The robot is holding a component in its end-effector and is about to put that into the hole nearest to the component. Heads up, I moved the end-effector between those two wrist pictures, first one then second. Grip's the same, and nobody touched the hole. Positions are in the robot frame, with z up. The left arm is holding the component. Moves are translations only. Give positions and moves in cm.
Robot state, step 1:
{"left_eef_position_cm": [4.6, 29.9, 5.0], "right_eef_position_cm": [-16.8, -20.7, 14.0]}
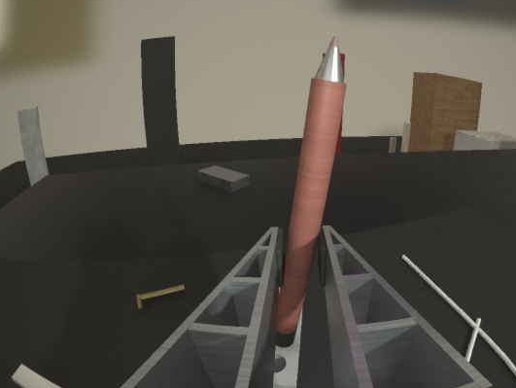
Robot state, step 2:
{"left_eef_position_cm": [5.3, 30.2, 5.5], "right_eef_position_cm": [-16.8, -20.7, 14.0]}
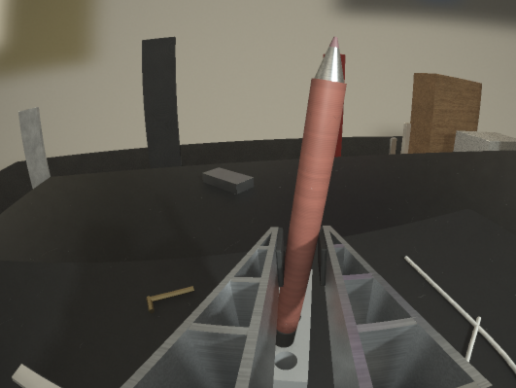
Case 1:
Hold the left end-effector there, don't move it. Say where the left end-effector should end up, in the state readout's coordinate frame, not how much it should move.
[5.3, 30.2, 5.5]
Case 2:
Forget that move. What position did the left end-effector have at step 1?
[4.6, 29.9, 5.0]
